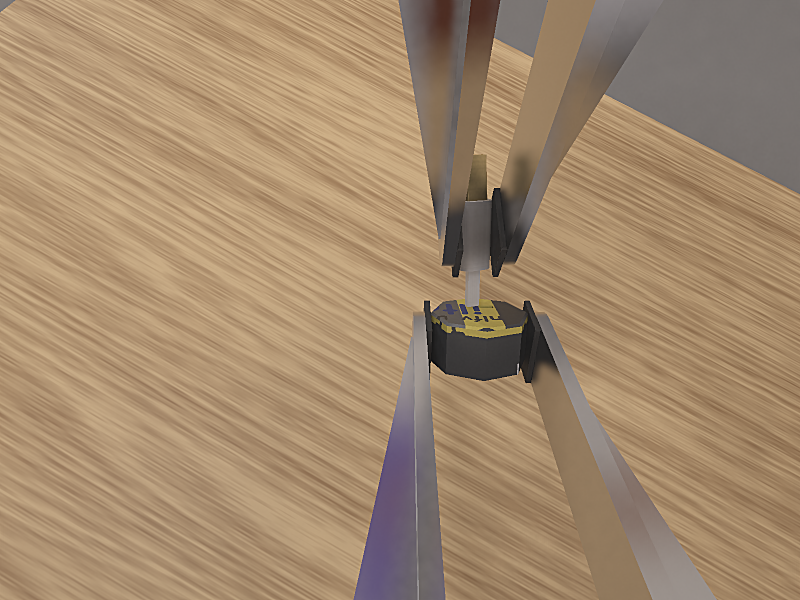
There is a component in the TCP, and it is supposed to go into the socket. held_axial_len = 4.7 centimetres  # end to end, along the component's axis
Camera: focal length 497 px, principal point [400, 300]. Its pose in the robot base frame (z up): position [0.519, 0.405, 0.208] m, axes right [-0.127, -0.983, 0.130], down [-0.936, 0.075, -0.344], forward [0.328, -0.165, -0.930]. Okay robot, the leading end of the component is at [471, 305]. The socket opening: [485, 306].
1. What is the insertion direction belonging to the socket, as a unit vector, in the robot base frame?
[-0.79, 0.03, -0.61]
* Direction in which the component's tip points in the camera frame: [0.02, 0.95, 0.31]
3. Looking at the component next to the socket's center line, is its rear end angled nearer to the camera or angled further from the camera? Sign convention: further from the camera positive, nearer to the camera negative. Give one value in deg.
-1
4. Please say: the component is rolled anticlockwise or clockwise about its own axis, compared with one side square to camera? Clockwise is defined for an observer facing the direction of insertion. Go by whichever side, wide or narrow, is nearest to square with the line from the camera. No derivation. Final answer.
Anticlockwise
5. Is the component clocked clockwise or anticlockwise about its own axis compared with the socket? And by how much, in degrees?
Unclear from this view: somewhere between 4° anticlockwise and 40° anticlockwise. A closer look or another angle would help.
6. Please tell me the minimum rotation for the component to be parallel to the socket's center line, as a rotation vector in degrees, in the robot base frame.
[1, 1, -1]
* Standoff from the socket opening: 0.5 mm
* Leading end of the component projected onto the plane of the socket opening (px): [471, 307]
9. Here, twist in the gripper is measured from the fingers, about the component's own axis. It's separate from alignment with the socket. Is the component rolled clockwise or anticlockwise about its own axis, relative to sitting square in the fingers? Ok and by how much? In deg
Unclear from this view: probably between 7° clockwise and 29° anticlockwise. I'd look again from closer, or from another side.
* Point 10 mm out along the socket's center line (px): [487, 276]
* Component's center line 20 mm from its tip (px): [473, 244]
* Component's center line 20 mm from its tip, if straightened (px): [475, 244]
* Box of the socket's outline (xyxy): [478, 305, 493, 307]
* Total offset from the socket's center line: 4.6 mm
